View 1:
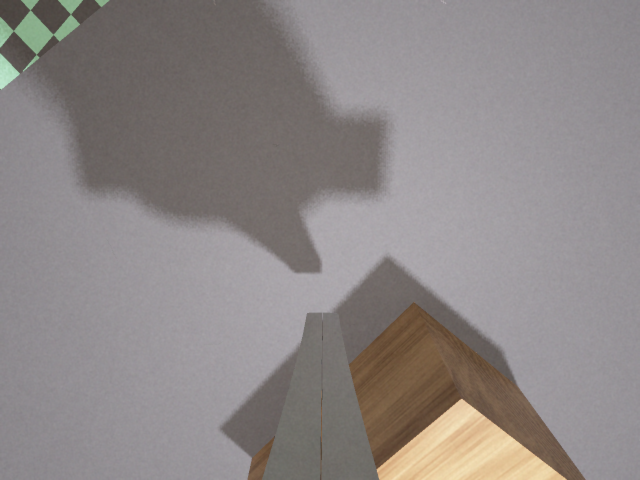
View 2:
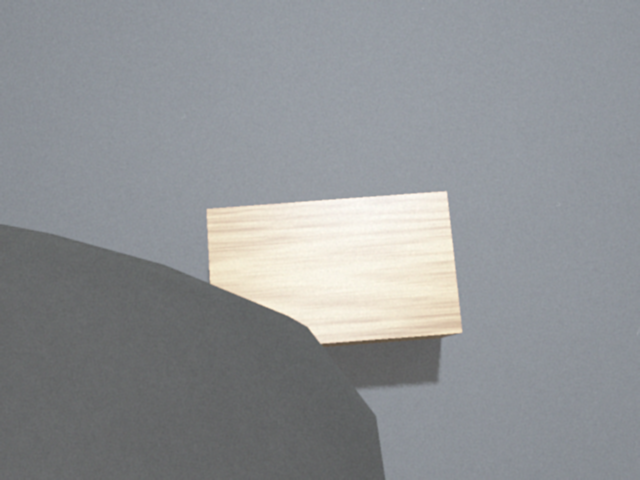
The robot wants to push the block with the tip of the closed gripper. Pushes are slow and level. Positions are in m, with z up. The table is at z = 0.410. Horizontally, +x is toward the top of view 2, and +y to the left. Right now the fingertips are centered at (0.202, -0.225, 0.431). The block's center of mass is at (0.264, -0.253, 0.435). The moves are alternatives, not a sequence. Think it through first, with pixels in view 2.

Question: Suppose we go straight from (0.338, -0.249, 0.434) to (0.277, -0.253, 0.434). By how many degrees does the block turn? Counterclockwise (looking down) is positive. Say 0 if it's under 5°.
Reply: Center of mass: (331, 277)
Path: (321, 119) to (332, 248)
Looking along the push, its line passes 0.001 m left of the center of mass.
That leaves almost no lever to turn it.
Answer: 0

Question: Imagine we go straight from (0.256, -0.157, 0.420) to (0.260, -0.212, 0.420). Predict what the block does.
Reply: Center of mass: (331, 277)
Path: (126, 297) to (243, 288)
The line of the push goes through the center of mass.
That leaves almost no lever to turn it.
Answer: It slides along with almost no turn.
